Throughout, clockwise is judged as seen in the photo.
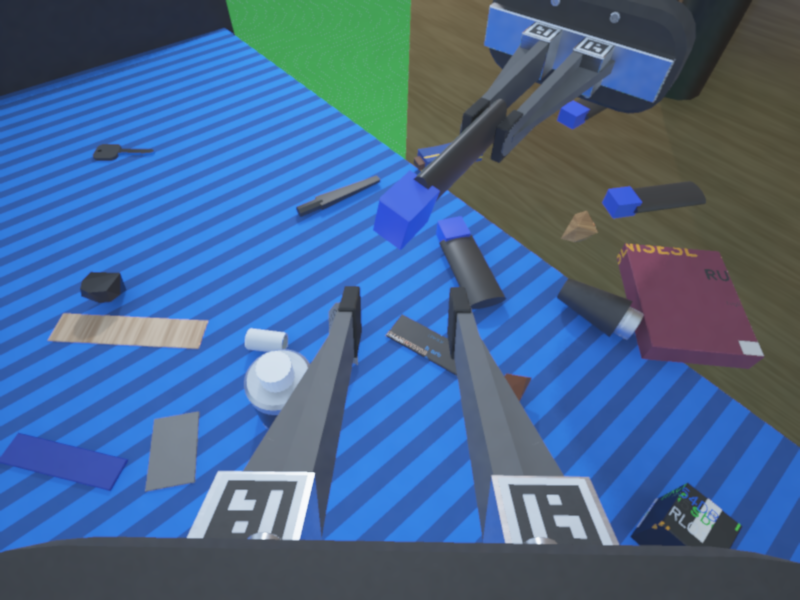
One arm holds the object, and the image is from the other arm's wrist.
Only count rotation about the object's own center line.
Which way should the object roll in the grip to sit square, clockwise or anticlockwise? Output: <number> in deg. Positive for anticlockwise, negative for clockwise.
13

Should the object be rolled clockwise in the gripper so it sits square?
no
